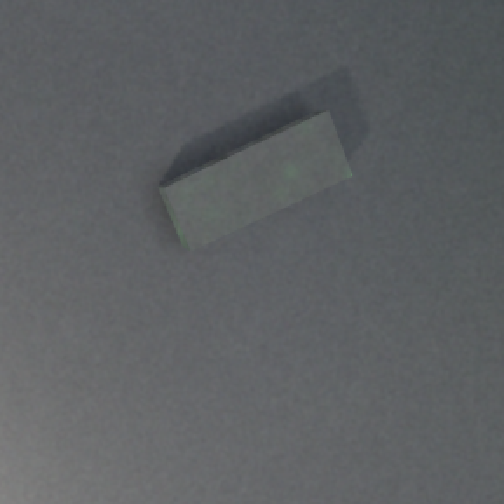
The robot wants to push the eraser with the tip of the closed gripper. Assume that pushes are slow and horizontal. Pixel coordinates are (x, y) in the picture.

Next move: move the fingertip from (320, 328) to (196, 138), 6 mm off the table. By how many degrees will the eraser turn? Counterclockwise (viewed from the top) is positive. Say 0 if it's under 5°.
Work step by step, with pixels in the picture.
In the picture, it goes mostly up.
The center of mass is at (252, 181).
The push's line passes left of the center of mass.
Pushing up, left of the center of mass, turns it clockwise.
Answer: -34
